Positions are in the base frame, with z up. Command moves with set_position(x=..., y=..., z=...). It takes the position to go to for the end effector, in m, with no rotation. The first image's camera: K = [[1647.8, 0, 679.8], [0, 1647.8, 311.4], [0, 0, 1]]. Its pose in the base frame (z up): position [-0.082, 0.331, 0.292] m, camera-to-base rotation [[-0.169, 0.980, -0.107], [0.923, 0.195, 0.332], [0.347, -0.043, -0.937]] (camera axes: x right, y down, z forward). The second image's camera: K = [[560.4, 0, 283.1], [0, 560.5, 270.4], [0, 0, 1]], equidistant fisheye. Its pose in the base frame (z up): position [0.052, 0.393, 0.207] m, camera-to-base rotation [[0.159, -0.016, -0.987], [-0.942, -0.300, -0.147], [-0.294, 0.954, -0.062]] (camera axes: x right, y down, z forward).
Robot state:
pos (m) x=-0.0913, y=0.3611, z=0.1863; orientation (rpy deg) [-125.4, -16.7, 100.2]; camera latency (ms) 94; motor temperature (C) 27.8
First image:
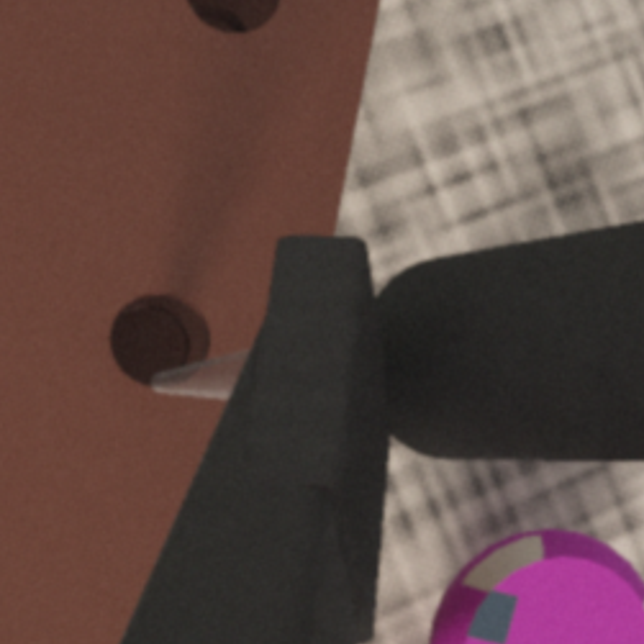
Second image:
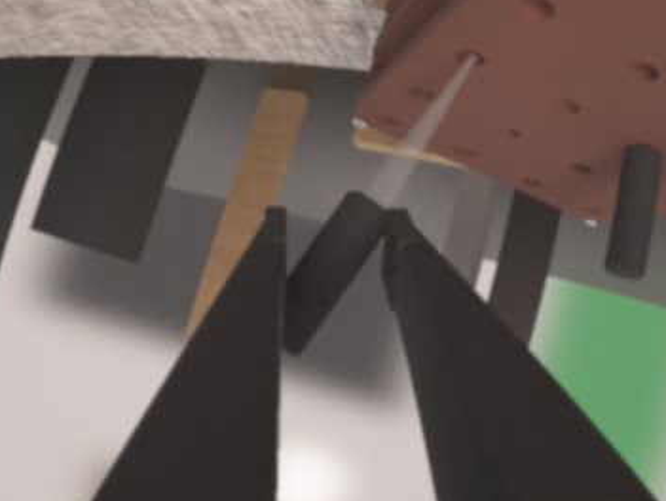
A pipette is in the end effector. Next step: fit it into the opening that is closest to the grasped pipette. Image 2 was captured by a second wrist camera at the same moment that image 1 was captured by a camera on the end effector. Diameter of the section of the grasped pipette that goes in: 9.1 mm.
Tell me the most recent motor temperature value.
27.8 C

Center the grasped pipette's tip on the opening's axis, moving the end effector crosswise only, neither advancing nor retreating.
set_position(x=-0.0956, y=0.3604, z=0.1863)
